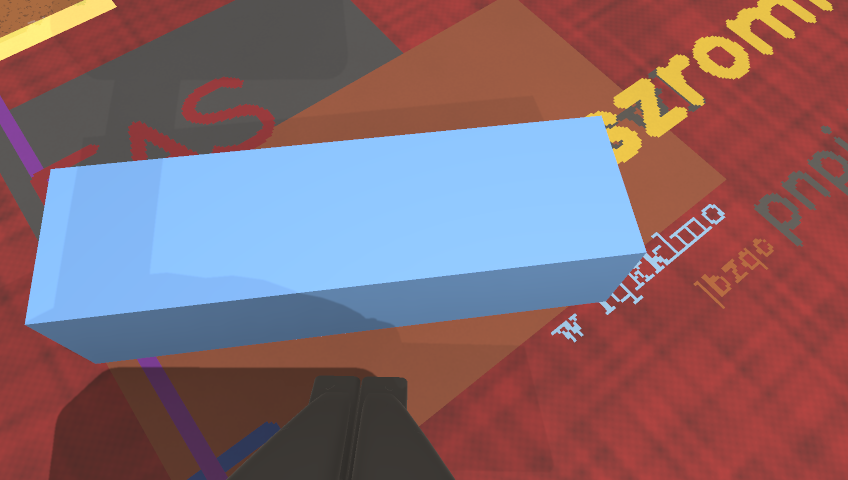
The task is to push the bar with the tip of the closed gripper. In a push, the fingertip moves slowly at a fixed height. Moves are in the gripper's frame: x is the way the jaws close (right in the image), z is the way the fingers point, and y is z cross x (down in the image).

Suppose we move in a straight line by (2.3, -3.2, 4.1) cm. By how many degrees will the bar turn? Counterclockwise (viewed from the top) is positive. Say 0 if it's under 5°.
27
